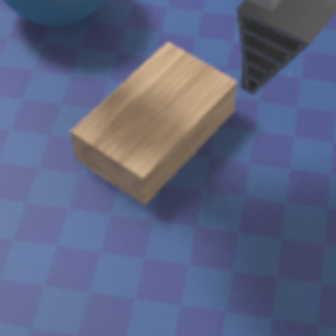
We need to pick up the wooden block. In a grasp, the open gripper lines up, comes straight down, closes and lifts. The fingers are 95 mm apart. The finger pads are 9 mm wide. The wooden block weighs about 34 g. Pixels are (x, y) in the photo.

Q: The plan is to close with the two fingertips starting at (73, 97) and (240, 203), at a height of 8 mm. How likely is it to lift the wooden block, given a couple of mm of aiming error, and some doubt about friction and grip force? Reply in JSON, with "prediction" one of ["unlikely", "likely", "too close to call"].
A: {"prediction": "likely"}
